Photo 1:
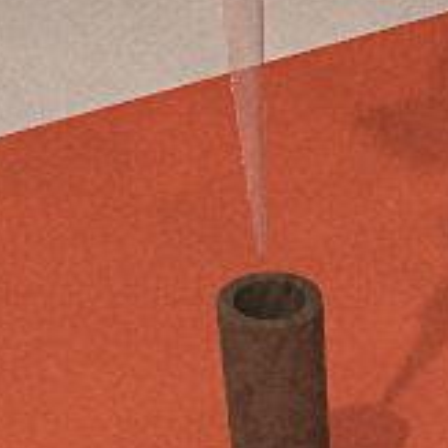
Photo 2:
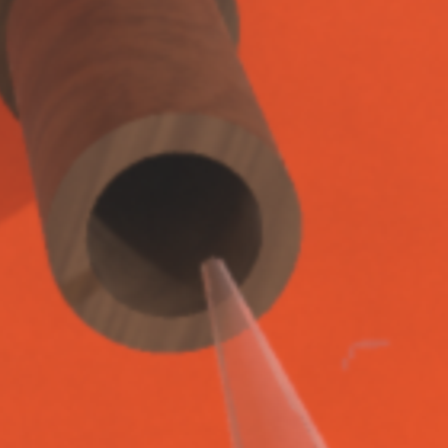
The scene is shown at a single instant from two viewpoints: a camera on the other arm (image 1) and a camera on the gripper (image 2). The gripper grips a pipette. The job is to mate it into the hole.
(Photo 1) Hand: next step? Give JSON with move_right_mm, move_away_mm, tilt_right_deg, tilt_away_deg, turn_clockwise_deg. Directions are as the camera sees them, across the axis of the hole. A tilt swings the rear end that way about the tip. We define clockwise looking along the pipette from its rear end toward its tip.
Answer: {"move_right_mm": 0.7, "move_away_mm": 2.1, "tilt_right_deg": 0, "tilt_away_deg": 0, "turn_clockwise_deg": 0}
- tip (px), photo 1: (261, 251)
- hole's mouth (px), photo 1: (269, 299)
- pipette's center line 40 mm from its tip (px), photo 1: (242, 20)
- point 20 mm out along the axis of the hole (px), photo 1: (262, 197)
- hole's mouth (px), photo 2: (174, 235)
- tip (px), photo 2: (213, 268)
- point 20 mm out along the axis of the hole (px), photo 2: (204, 333)
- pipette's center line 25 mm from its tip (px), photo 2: (260, 403)
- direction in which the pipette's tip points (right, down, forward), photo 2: [-0.01, -0.42, 0.91]
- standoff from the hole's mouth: 11.0 mm
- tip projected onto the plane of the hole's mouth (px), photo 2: (195, 217)
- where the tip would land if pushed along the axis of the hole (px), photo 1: (266, 305)
